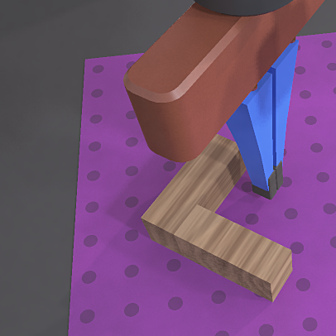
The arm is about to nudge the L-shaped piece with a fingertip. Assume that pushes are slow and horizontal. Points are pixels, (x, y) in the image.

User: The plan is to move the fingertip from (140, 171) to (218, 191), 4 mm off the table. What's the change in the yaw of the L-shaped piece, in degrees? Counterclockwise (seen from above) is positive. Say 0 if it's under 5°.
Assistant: -16
